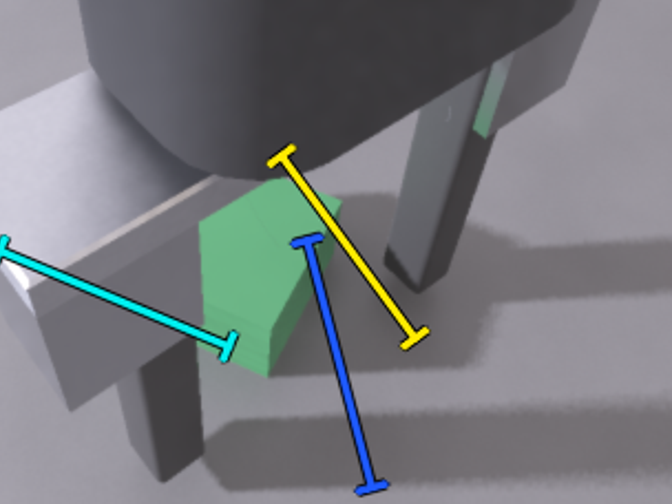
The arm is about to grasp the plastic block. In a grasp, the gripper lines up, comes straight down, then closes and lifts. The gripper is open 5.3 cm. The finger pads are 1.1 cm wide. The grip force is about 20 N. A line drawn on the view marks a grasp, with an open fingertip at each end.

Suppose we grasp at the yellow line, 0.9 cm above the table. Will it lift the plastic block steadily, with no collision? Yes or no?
No
